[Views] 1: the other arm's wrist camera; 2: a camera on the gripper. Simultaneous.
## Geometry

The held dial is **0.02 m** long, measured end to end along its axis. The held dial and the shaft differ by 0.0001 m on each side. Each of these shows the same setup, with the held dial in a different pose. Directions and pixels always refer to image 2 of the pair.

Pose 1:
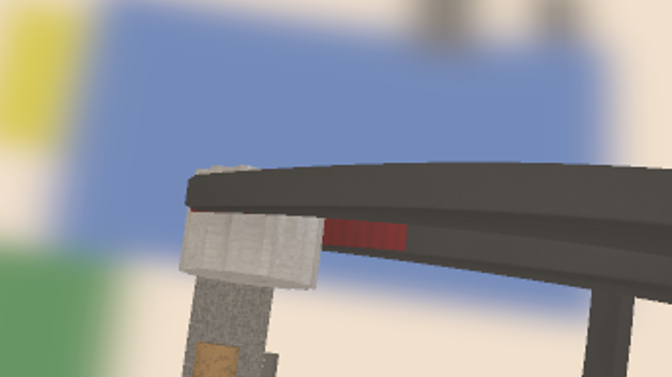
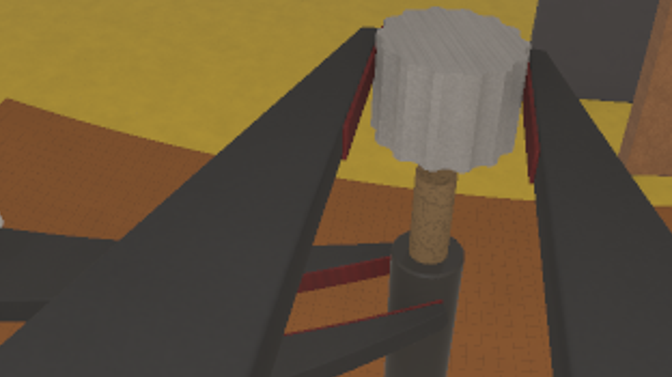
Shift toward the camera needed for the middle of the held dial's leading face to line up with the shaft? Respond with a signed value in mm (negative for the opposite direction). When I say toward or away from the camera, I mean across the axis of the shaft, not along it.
-4.0
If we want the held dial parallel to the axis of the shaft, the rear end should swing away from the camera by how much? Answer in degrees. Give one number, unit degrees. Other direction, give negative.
0
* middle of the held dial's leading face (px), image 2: [443, 129]

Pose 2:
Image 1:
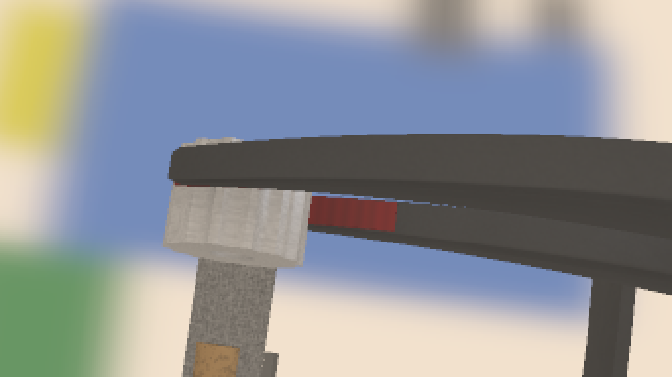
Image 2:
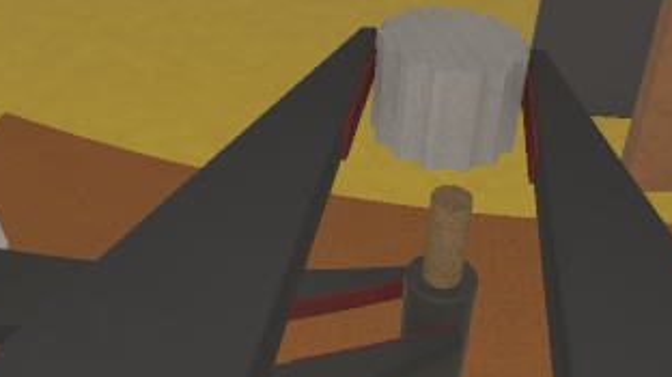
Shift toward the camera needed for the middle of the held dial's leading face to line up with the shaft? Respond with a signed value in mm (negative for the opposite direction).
-1.6
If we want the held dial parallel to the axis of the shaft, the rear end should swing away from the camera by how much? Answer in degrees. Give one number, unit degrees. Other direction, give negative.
0
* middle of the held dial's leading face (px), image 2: [443, 129]

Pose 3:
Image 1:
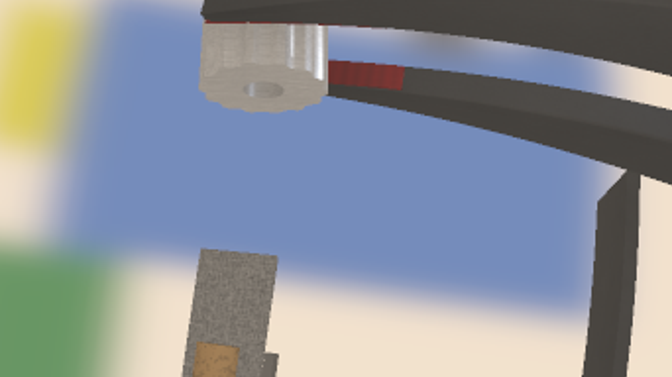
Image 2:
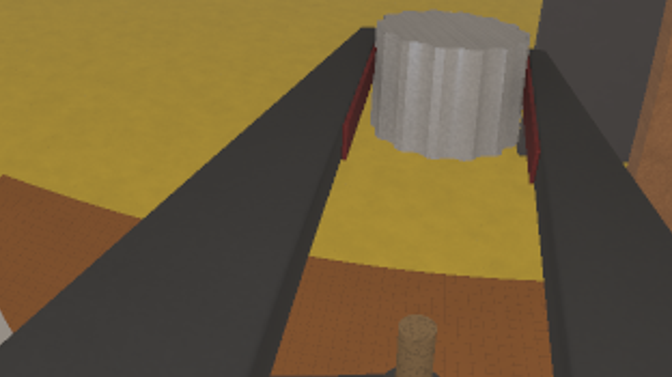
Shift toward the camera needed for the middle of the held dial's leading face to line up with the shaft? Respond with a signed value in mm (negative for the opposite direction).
-0.9
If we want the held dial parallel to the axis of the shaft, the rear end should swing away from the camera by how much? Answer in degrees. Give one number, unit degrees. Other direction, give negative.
-7
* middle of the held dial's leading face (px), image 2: [444, 129]

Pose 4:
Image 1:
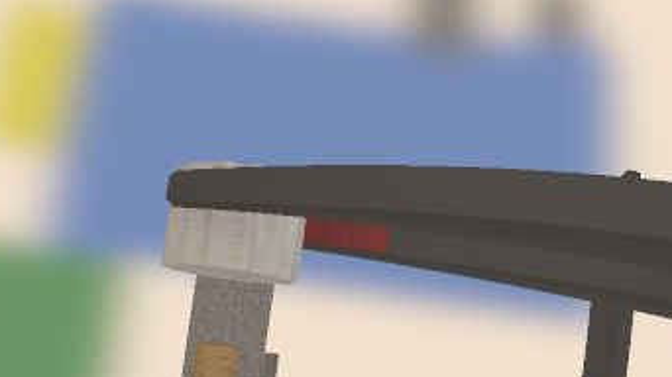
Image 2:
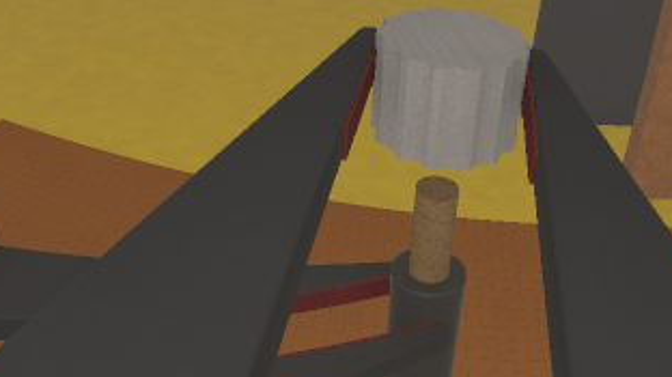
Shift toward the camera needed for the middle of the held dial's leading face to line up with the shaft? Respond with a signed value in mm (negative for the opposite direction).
-0.1
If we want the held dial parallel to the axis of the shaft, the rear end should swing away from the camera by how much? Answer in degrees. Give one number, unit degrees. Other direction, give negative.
0
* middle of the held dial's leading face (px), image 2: [444, 129]
